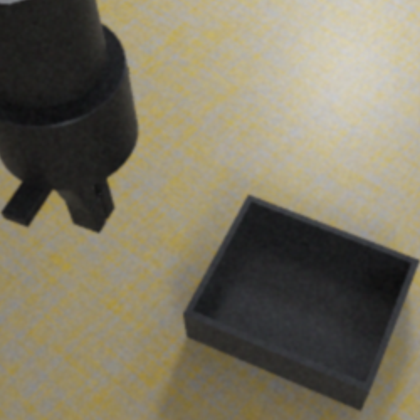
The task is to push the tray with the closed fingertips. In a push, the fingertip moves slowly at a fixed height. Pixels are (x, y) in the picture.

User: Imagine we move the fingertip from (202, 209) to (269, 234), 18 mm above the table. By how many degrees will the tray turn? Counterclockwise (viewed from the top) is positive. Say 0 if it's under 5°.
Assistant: -10
